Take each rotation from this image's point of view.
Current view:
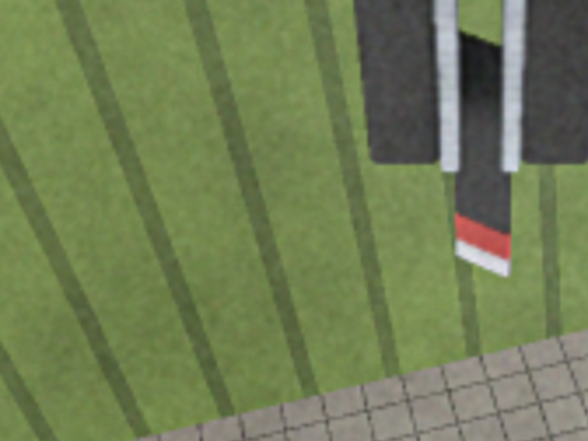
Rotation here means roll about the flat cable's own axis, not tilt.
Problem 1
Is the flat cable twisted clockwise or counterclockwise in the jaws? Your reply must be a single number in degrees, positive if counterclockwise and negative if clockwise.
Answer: -29.4
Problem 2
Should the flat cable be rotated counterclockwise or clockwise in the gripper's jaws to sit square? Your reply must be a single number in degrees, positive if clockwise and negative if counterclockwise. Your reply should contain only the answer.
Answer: -29.4
